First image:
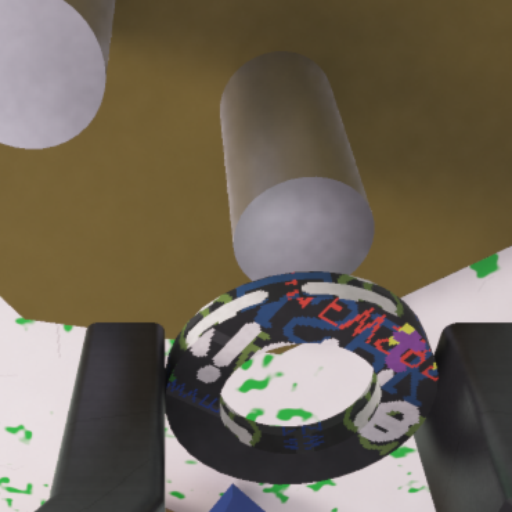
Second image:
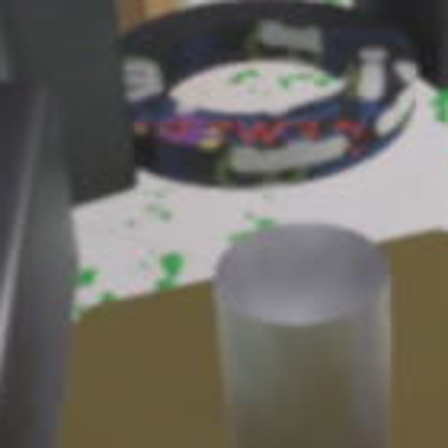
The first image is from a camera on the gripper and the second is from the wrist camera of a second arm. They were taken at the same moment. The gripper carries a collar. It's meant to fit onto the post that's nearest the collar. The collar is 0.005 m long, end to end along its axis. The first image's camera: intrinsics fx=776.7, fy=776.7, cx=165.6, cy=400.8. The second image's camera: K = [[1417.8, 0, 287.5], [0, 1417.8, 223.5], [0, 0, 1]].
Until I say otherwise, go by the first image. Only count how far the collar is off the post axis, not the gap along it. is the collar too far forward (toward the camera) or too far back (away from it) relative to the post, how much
too far back, 10.5 mm
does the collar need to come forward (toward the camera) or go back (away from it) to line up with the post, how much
forward, 10.5 mm
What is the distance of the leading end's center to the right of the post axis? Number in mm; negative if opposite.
-4.2
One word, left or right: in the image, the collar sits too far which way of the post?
left
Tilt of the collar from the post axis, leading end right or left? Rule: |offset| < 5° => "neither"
neither
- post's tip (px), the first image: (303, 239)
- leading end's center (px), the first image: (294, 374)
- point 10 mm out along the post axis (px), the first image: (313, 287)
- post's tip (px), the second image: (301, 270)
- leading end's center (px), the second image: (255, 106)
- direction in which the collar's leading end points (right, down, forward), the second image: [0.05, 0.83, 0.55]
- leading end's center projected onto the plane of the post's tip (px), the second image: (263, 216)
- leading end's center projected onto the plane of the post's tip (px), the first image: (283, 306)
